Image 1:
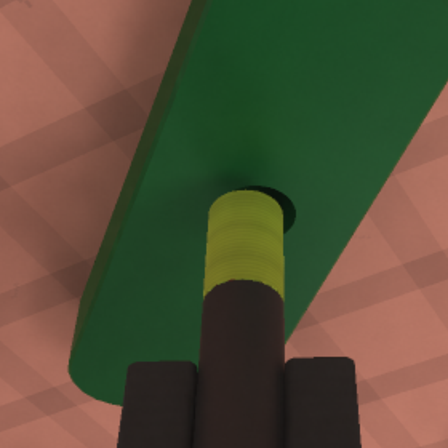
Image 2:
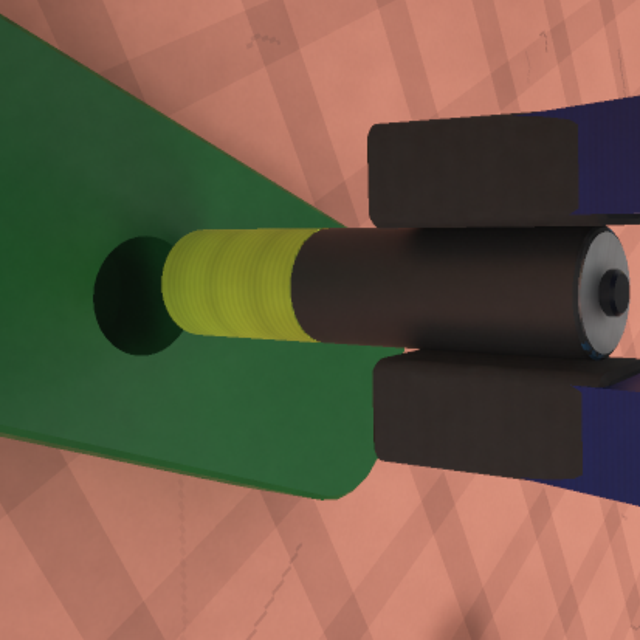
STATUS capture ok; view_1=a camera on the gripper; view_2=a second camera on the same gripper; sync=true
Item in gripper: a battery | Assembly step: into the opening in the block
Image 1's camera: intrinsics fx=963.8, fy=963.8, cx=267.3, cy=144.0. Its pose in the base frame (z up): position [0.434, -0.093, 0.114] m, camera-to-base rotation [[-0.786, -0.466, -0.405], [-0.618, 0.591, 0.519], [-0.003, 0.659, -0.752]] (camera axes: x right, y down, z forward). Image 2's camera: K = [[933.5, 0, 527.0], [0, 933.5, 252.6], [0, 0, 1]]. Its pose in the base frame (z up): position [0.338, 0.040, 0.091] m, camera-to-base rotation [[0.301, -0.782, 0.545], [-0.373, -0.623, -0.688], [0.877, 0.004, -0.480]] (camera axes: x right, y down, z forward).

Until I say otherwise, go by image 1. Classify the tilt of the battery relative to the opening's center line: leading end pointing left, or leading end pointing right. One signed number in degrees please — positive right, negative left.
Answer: 0
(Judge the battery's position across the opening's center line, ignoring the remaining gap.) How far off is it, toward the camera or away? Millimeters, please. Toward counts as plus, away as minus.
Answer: +3.6 mm
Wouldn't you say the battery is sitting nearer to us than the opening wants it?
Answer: Yes
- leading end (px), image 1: (245, 214)
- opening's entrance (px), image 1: (255, 214)
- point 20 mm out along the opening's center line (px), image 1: (254, 323)
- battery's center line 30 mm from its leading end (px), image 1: (240, 396)
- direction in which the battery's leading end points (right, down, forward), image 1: [0.00, -0.66, 0.75]
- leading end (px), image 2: (202, 282)
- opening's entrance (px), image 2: (146, 295)
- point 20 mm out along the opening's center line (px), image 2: (301, 301)
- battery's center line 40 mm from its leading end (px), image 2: (560, 291)
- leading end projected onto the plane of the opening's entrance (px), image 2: (176, 281)
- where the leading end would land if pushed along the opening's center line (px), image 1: (246, 196)
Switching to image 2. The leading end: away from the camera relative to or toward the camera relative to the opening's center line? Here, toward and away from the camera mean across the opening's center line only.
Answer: away
